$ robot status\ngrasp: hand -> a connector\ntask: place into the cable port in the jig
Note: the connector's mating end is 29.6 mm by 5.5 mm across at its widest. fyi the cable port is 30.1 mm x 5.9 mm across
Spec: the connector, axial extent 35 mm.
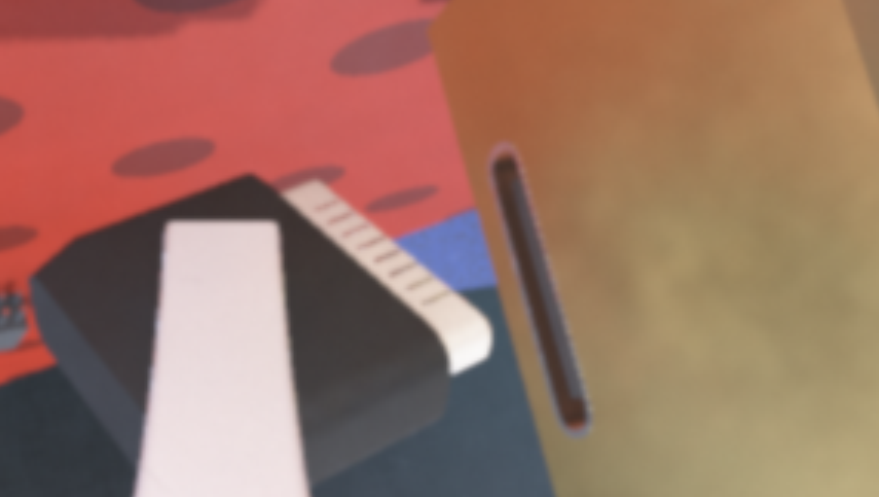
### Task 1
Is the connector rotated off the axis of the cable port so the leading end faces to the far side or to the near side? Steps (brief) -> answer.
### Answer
If it were straight, the connector would be seen about 68° from end-on
It's seen about 57° from end-on
Its rear end leans 68 - 57 = 11° to the near side, so its leading end points to the far side
So: Far side
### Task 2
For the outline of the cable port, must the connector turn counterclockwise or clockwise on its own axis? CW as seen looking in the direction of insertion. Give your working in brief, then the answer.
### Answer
Across its leading end, its midline runs from [309, 193] to [490, 345]
Matched to the cable port, that would run from [331, 137] to [455, 391]
So it's rolled about 38° counterclockwise
So: Clockwise
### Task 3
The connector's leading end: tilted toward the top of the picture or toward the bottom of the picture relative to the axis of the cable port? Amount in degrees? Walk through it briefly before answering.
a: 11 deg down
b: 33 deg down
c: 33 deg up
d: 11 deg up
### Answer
Leading end at [392, 263]
30 mm back along its center line: [143, 372]
If it were straight, that would be at [112, 318]
The difference has a component of 58.8 px toward the bottom of the picture
At about 10.39 px/mm, that's 58.8 / 10.39 = 5.7 mm
Its rear end leans asin(5.7 / 30) = 11° that way, so its leading end points toward the top of the picture
So: d
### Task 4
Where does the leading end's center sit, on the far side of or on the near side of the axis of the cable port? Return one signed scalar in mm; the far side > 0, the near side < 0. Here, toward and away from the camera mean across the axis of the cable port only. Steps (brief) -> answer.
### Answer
Leading end at [392, 263], cable port at [538, 288]
Gap along the axis ≈ 13.6 mm
Pushed straight in, it lands at [510, 239]
Its miss has a component of 17.8 px to the far side
Scale that way ≈ 4.65 px/mm
Offset = 17.8 / 4.65 = 3.8 mm
So: +3.8
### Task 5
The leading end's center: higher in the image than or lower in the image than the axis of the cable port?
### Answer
Higher
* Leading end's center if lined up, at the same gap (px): [417, 313]
